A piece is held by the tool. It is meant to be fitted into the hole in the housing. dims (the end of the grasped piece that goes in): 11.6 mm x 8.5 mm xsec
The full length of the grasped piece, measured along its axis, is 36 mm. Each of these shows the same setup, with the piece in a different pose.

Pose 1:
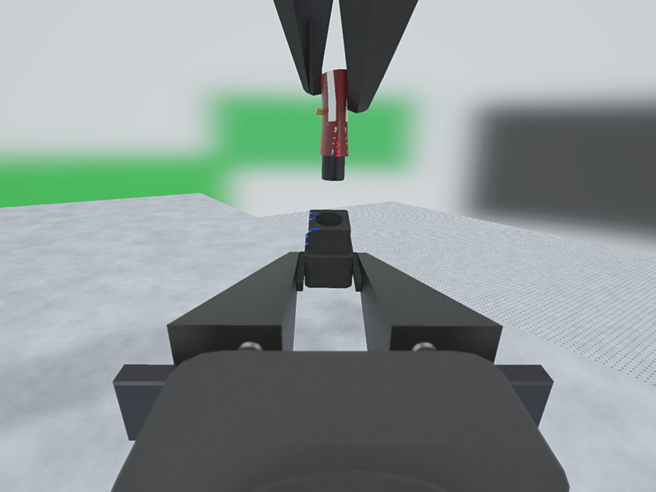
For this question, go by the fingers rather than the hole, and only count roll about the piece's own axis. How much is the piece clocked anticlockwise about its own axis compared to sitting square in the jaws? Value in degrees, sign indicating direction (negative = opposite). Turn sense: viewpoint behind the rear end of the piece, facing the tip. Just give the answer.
-28.4
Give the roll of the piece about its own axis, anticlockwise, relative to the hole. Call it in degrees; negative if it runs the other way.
9.7
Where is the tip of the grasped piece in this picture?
[332, 179]

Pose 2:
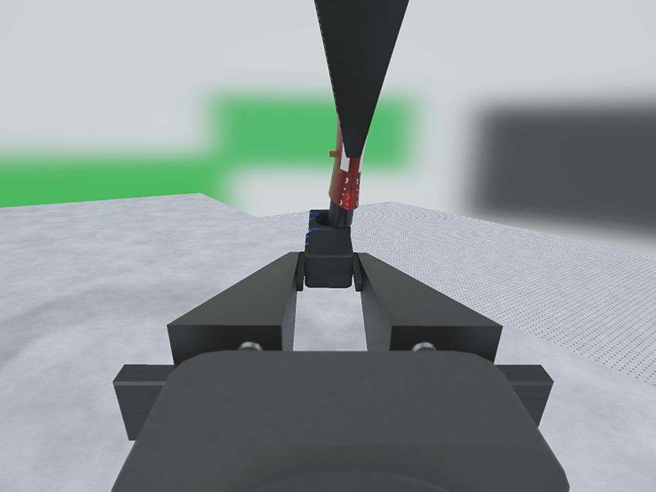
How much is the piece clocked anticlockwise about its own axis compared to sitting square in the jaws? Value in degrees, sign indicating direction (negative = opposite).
6.3
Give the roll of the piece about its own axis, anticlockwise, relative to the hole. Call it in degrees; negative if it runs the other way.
6.6
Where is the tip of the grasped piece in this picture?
[339, 221]

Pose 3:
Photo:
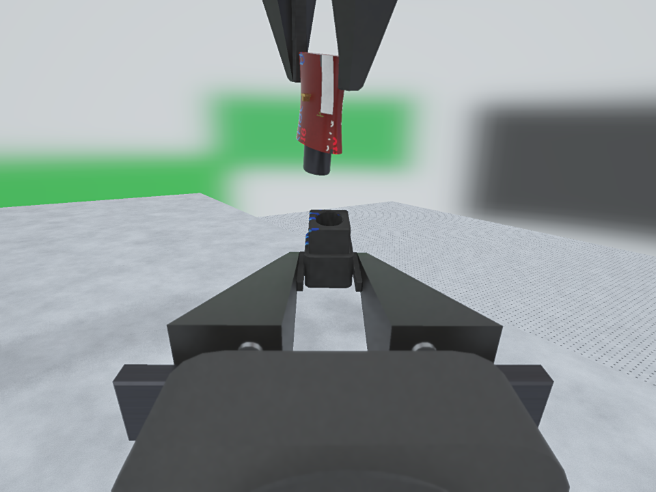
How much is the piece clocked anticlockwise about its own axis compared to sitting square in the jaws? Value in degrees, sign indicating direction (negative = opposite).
-1.2
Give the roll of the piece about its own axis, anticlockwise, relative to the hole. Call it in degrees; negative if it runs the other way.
30.1
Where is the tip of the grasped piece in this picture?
[316, 170]

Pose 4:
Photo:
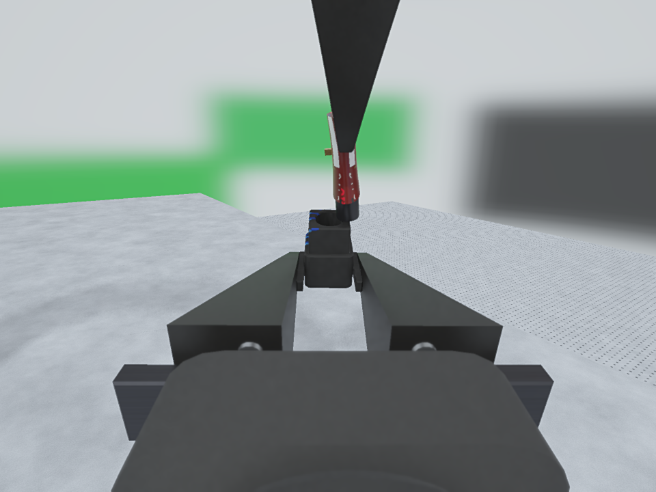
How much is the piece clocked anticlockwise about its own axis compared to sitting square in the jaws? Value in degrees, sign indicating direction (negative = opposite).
-2.9
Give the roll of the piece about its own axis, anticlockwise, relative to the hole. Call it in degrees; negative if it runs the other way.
-3.1
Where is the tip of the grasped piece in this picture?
[347, 216]

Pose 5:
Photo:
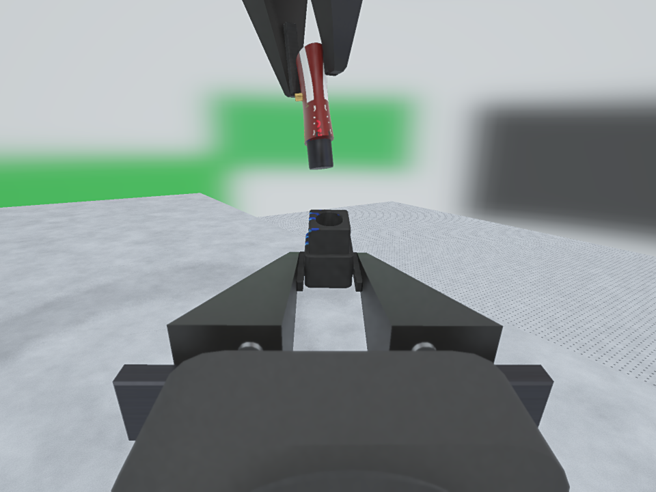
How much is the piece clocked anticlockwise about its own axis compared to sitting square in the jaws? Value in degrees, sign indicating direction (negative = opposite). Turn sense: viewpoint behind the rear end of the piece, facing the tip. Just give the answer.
-25.1
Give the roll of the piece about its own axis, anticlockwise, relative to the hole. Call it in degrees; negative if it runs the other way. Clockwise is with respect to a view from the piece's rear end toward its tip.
8.0
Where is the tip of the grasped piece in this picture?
[321, 168]

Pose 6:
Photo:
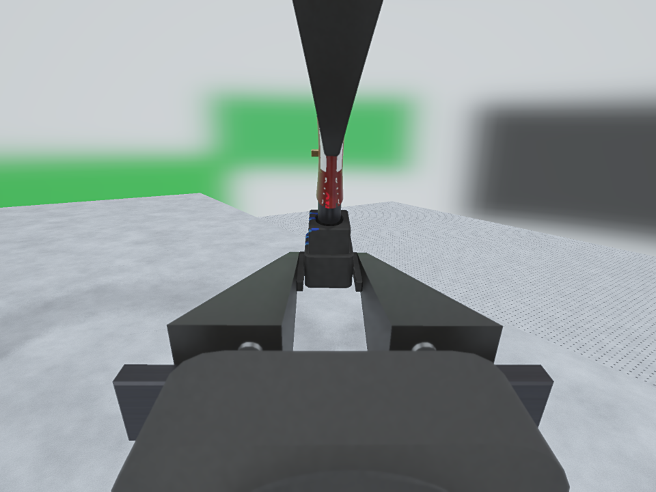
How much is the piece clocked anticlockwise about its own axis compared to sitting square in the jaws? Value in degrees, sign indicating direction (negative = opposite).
0.0
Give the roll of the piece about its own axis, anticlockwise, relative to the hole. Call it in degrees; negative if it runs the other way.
0.0
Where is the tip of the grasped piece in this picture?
[329, 218]

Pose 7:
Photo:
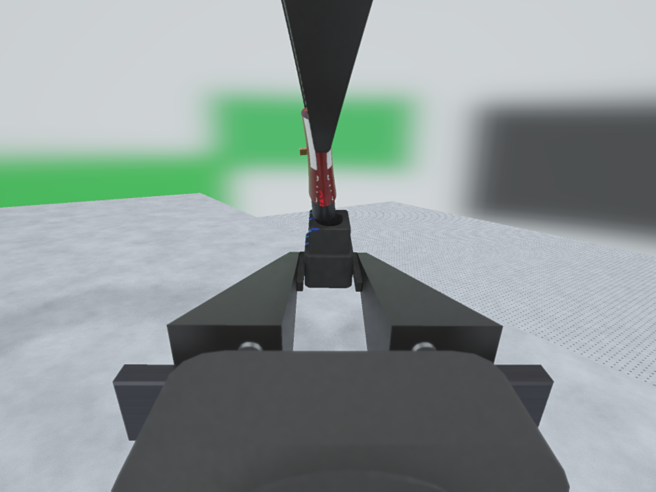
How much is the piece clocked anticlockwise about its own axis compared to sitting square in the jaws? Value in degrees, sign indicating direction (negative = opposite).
-0.6
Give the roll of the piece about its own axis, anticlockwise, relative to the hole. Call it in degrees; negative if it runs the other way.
4.0
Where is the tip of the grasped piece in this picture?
[324, 214]

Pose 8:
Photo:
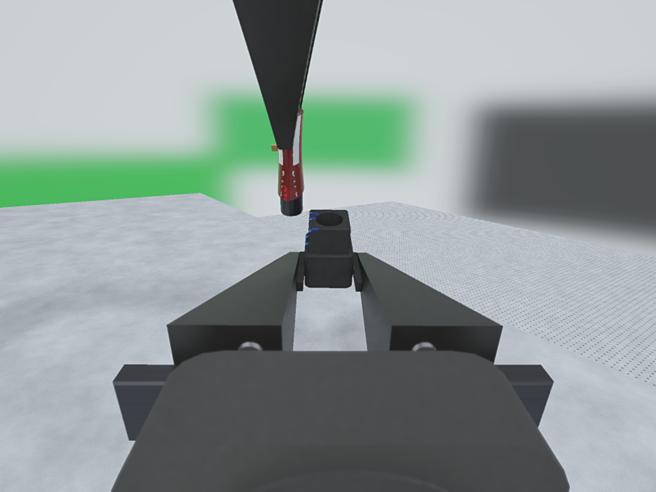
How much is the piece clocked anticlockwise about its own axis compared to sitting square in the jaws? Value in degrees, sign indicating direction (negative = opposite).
-0.5
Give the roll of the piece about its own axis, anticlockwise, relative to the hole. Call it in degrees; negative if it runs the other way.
-0.5
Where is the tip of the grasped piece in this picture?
[291, 210]
